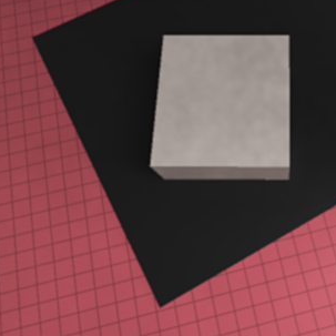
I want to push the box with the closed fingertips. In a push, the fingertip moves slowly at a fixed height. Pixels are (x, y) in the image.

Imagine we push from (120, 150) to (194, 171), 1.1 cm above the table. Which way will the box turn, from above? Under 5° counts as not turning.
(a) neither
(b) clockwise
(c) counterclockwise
c
